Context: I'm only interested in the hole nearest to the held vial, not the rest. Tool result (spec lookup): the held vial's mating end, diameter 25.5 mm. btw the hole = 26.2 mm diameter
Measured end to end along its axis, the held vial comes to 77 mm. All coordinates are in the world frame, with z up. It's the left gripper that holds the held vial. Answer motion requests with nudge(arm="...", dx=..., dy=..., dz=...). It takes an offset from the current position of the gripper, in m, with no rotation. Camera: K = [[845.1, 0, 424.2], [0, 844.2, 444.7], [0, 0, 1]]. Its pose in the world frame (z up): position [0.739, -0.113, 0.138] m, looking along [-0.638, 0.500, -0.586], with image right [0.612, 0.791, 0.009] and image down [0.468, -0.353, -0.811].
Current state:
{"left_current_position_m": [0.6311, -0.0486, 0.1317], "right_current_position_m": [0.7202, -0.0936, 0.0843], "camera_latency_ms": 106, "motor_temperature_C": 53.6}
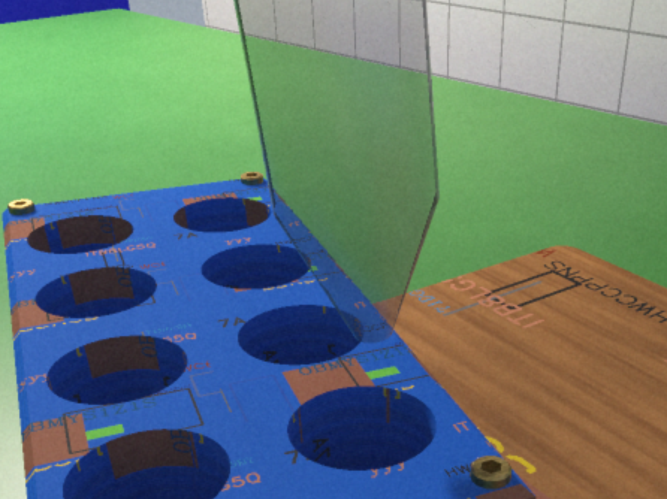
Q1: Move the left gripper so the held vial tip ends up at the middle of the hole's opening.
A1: nudge(arm="left", dx=0.0019, dy=-0.0042, dz=-0.0160)
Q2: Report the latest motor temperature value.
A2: 53.6 C
